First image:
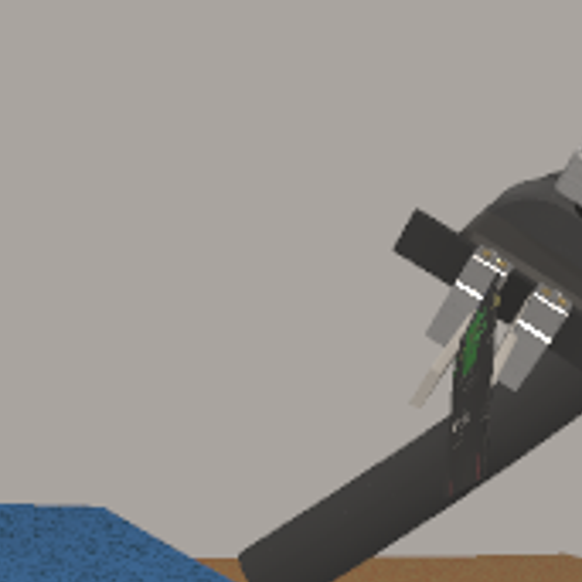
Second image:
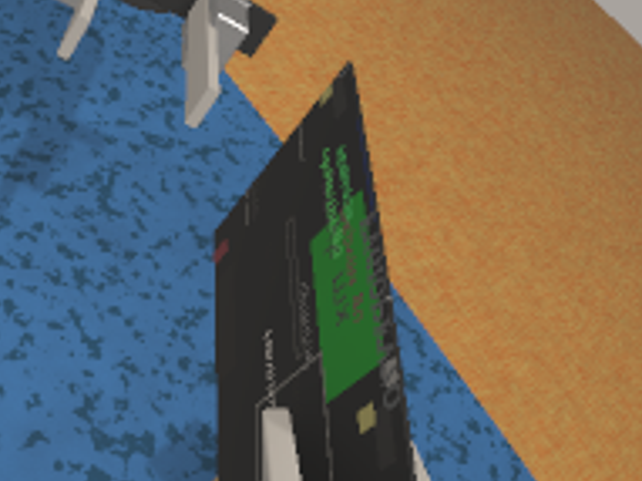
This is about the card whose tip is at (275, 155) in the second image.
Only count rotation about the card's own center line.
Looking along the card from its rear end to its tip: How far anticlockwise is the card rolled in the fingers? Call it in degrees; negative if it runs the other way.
-27.0
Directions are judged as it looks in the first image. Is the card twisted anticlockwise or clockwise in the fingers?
Anticlockwise
